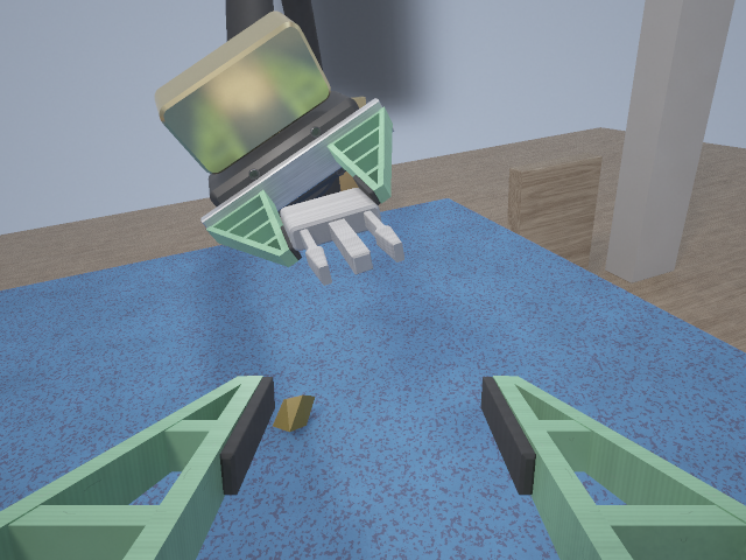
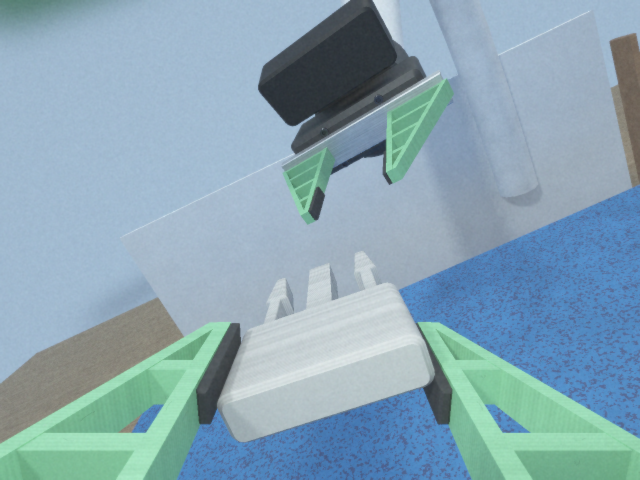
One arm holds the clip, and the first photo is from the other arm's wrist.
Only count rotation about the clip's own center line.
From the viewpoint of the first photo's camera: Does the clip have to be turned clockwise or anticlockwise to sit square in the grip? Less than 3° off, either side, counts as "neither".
anticlockwise
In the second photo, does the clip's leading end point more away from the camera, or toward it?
away
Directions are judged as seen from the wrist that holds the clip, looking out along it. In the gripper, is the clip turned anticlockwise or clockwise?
anticlockwise
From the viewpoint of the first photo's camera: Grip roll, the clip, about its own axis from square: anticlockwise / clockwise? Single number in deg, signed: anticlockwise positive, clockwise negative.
-20
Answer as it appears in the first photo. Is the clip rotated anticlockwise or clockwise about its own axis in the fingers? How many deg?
20° clockwise
